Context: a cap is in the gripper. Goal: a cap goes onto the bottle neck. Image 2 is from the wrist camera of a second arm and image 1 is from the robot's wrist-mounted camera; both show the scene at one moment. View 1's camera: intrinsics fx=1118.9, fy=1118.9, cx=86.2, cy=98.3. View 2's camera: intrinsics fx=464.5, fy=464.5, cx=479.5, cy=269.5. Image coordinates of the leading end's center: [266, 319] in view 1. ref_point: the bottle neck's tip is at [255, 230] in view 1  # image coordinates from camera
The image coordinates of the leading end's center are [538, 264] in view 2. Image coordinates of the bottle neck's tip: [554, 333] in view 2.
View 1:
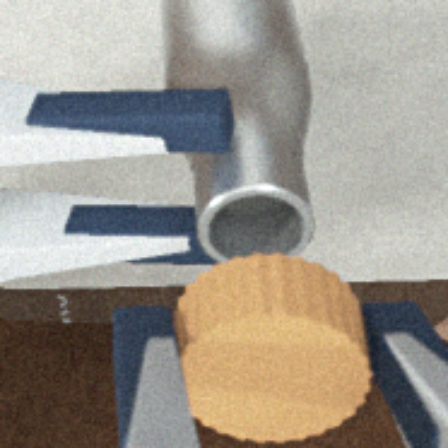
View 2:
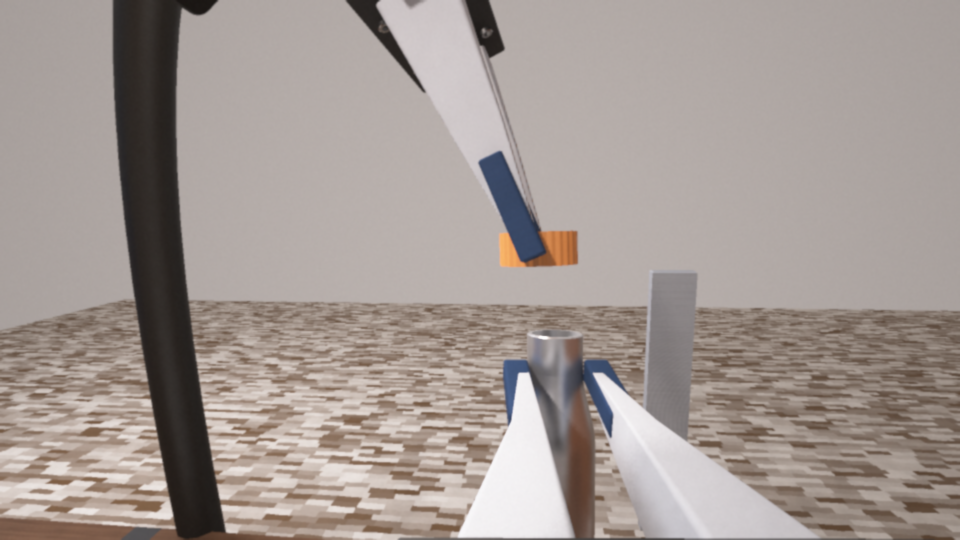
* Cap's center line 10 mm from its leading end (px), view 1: [271, 373]
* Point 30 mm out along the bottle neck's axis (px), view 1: [275, 374]
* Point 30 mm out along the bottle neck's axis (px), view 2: [555, 249]
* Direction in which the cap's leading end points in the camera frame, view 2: [0.03, 1.00, 0.06]
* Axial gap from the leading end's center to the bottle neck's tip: 25 mm
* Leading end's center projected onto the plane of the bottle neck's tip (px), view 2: [538, 333]
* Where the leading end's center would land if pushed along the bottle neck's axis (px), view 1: [251, 205]
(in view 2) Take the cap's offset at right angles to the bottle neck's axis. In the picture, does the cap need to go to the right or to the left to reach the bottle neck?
It needs to go to the right.
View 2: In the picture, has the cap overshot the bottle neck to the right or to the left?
It has overshot to the left.
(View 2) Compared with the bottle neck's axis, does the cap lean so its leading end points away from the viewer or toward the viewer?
Away
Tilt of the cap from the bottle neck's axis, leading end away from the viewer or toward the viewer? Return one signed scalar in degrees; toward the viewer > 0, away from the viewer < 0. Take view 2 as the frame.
-2
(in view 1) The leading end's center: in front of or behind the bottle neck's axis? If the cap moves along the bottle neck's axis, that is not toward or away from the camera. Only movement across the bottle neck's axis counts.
In front
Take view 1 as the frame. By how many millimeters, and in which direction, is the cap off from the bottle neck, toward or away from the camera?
6 mm toward the camera
